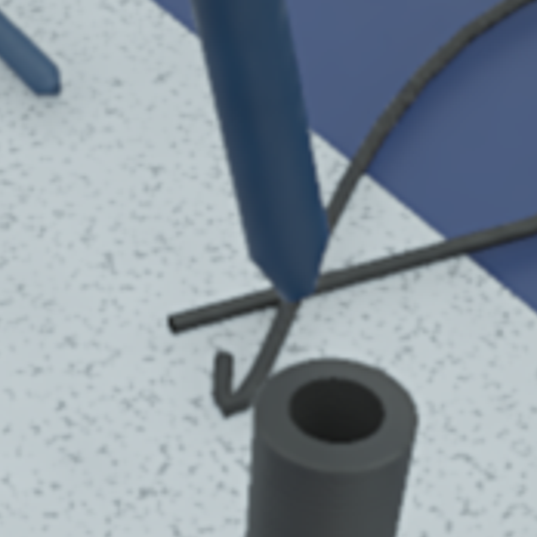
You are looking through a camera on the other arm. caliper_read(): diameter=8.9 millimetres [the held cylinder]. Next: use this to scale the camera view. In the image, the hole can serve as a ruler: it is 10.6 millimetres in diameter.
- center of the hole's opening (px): (336, 410)
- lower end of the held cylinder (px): (298, 294)
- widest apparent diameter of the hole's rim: 98 px
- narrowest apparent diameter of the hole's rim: 66 px
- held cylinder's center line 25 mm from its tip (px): (248, 50)
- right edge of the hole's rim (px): (385, 415)
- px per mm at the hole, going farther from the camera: 6.3
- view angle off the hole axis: 48 deg

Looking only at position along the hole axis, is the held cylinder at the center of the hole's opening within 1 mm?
no
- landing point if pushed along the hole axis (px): (293, 349)
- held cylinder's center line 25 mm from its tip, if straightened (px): (319, 72)
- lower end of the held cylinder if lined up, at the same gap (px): (343, 356)

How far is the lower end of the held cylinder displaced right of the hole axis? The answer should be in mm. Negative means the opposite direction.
-5.4

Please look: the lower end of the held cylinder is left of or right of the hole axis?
left

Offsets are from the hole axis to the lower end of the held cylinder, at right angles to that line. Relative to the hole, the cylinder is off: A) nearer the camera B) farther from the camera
B

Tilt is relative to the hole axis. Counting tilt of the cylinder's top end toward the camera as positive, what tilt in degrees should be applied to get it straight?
14°

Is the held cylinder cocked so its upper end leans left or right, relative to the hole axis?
left

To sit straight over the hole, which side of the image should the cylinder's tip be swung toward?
Left
